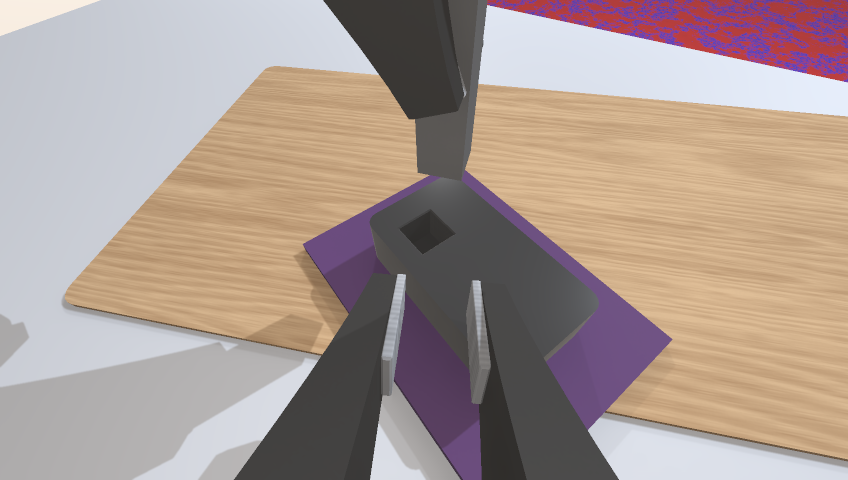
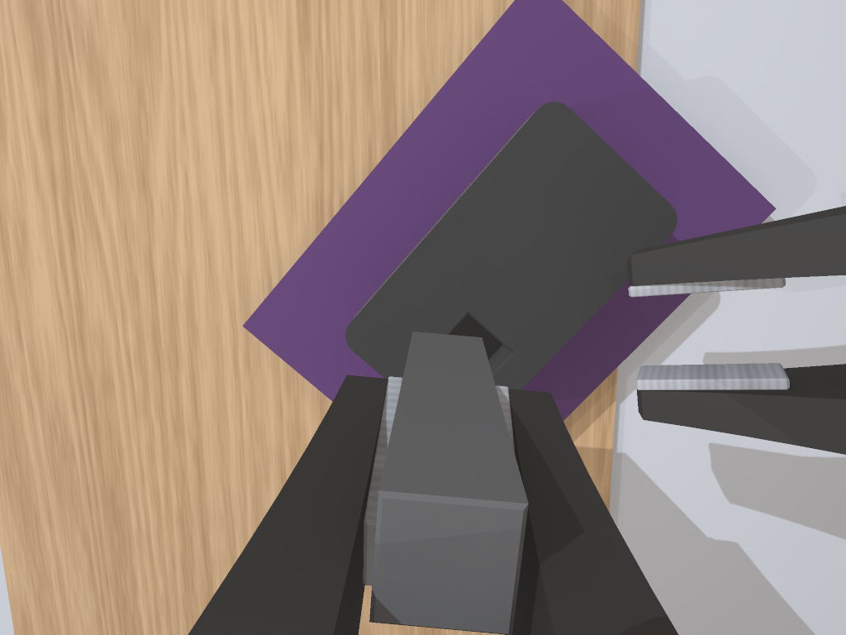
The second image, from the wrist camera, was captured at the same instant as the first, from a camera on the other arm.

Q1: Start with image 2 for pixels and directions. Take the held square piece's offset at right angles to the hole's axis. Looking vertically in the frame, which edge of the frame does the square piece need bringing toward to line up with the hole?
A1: The bottom edge

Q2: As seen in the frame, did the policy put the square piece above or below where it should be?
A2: Above

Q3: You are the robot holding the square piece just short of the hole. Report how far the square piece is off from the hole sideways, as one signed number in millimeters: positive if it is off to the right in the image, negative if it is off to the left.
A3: -6.8 mm

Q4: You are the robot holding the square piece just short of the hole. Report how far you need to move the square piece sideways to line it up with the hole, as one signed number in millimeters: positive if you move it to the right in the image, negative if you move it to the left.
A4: +6.8 mm

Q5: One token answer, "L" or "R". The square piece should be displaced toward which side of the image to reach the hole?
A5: R
